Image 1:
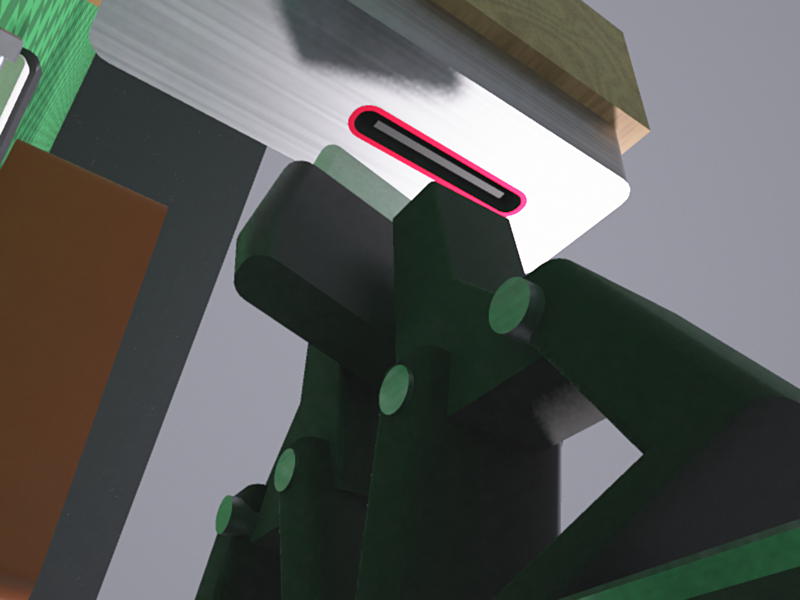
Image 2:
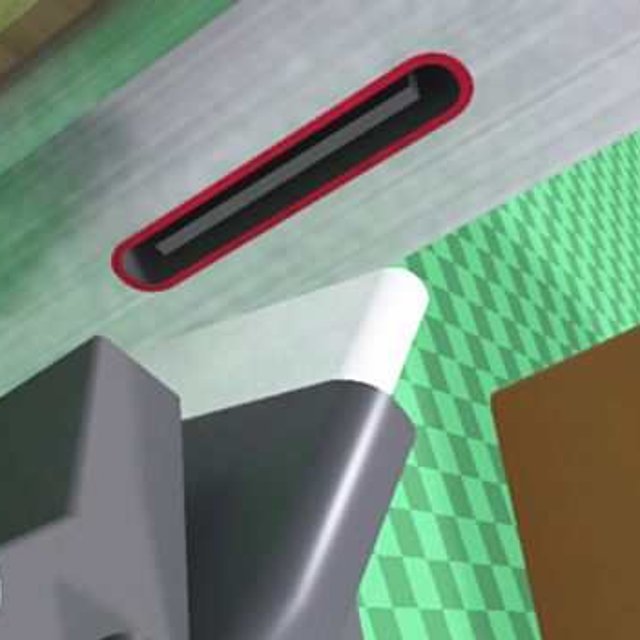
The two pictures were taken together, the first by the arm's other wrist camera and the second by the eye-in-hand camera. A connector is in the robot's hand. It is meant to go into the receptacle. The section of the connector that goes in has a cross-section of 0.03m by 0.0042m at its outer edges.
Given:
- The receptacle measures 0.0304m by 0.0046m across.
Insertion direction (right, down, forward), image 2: [0.03, -0.82, 0.57]
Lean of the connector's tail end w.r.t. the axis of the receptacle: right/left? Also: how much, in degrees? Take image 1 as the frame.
5° left
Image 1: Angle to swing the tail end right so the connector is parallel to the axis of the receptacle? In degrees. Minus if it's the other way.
5
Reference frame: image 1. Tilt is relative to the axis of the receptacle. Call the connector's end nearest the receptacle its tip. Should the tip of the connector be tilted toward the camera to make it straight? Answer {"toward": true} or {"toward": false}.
{"toward": true}
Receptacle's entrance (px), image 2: (279, 183)
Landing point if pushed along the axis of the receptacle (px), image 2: (250, 226)
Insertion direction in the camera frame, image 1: [0.03, -0.78, 0.63]
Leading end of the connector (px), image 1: (409, 214)
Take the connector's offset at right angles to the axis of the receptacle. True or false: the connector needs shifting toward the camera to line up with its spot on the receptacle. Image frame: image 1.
False
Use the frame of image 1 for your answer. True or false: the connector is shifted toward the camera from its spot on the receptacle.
True
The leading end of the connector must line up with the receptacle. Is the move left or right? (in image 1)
Right
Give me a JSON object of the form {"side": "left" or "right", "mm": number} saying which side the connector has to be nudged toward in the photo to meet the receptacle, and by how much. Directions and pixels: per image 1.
{"side": "right", "mm": 4.7}
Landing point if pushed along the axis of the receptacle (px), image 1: (410, 159)
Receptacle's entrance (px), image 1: (441, 164)
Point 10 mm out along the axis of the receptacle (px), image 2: (283, 277)
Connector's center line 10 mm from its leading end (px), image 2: (204, 433)
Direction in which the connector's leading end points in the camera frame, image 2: [0.37, -0.77, 0.52]
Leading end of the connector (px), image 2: (252, 335)
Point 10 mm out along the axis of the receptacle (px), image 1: (442, 211)
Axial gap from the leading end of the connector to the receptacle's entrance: 11.6 mm
